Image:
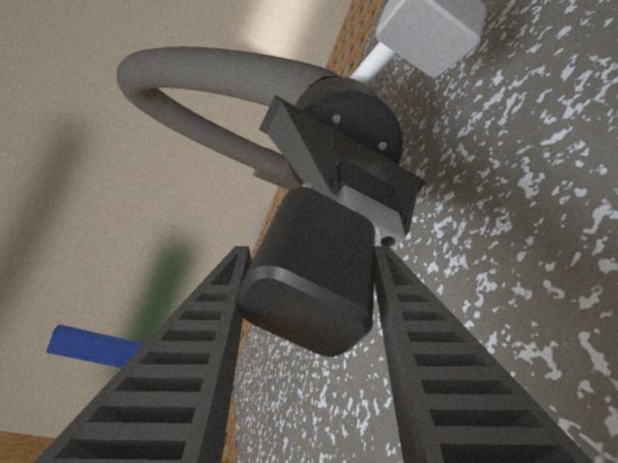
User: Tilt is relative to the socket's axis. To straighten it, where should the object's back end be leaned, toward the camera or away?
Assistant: It should be leaned away from the camera.
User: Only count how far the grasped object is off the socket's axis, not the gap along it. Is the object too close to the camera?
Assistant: Yes.
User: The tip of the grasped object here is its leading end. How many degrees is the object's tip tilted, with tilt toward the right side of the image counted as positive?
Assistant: 7°
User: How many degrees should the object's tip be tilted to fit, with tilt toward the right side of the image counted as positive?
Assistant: -7°
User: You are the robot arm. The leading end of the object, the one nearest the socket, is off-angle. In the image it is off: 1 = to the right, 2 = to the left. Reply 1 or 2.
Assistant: 1
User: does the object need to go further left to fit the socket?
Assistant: no
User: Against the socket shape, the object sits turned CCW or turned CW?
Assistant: CCW
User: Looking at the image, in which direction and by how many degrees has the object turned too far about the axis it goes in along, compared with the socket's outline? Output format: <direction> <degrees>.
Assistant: counterclockwise 4
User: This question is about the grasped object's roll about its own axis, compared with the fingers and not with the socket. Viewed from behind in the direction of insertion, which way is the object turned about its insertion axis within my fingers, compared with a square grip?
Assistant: Clockwise
